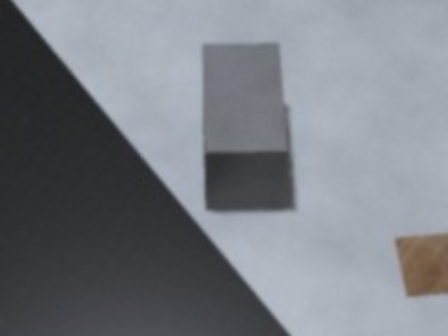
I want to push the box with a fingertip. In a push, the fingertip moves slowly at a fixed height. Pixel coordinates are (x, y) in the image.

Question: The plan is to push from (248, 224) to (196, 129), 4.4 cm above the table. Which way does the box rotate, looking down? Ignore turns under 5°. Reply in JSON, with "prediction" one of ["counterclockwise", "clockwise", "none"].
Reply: {"prediction": "clockwise"}
